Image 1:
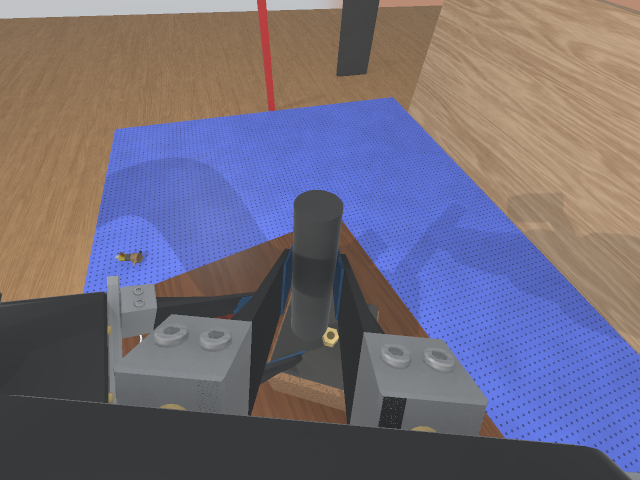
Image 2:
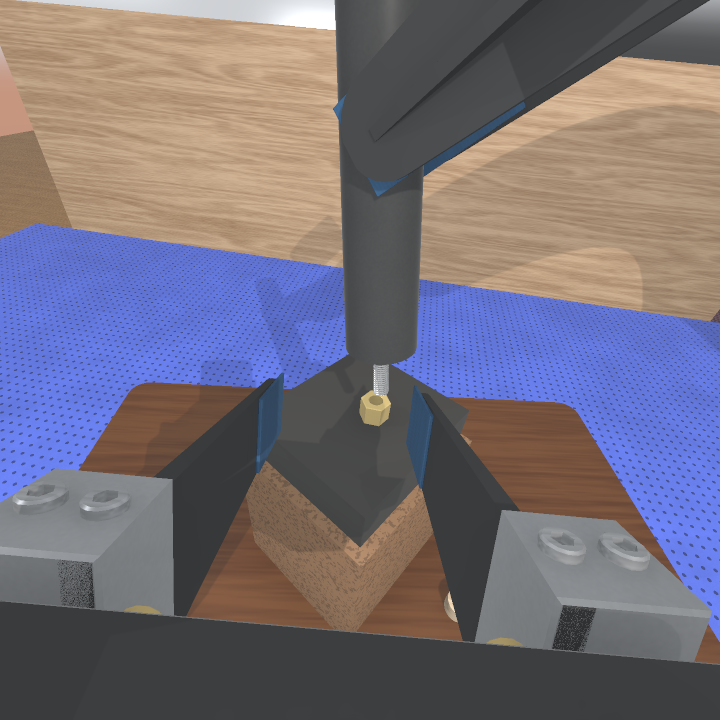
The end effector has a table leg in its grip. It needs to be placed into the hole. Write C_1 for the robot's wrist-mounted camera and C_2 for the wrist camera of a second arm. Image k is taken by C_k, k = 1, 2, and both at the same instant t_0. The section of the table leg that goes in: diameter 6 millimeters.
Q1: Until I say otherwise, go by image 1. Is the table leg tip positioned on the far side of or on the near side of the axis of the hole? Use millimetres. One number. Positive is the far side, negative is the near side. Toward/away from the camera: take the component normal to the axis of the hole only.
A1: -12
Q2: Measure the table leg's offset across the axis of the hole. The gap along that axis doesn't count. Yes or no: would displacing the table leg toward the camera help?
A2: No
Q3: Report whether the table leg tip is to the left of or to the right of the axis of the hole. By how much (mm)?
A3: 18 mm left
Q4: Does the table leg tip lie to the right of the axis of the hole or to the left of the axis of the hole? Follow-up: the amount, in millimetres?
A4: 18 mm left
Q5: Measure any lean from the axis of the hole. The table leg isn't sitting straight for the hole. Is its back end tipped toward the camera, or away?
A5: Away
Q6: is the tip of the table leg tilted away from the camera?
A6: no
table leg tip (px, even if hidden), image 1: (308, 336)
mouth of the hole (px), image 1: (330, 335)
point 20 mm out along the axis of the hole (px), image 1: (332, 327)
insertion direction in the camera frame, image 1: [-0.05, 0.59, 0.81]
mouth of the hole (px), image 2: (376, 399)
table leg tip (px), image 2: (381, 391)
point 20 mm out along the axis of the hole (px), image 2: (380, 368)
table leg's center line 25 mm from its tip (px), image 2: (381, 338)
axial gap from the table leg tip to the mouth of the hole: 25 mm
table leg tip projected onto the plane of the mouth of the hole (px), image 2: (374, 433)
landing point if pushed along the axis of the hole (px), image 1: (308, 345)
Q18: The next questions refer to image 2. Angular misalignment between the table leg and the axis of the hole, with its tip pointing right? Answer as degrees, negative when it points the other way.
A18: 6.9
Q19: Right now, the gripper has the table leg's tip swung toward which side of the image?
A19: Right
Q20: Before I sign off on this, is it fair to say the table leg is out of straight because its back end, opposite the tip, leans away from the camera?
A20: Yes
